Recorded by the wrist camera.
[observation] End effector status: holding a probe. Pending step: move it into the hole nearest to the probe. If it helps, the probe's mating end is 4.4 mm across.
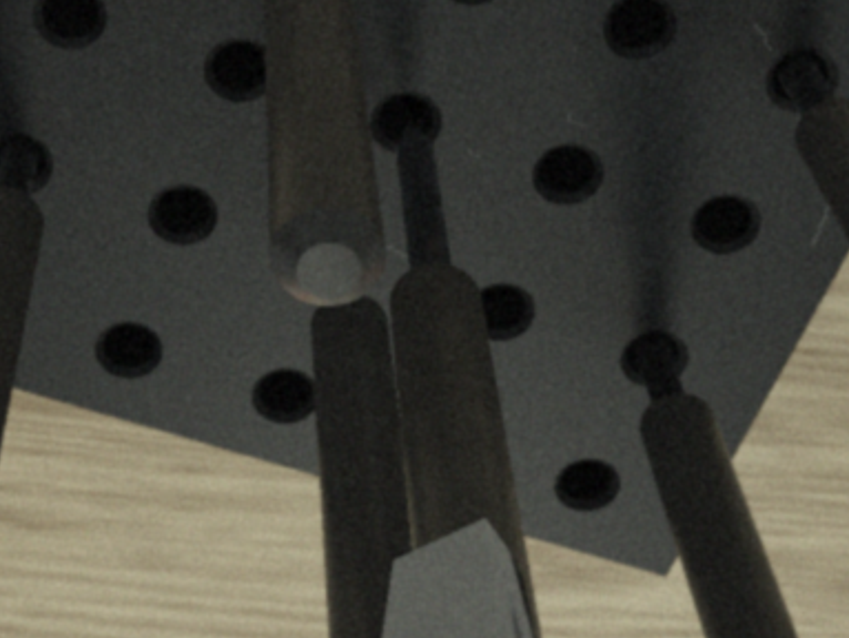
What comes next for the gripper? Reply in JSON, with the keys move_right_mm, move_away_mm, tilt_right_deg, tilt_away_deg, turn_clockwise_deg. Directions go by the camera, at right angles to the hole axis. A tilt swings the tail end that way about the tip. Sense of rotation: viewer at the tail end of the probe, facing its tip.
{"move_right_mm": -0.6, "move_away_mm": 0.6, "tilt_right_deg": 1, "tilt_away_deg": 2, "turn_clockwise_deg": 0}
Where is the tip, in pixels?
(411, 123)
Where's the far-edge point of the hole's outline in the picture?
(410, 147)
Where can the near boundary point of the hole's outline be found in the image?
(401, 98)
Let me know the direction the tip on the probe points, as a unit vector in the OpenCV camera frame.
[0.02, -0.35, 0.94]
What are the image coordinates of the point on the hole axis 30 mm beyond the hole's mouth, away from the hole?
(430, 264)
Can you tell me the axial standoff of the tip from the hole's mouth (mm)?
2
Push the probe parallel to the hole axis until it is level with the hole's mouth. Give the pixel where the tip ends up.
(409, 117)
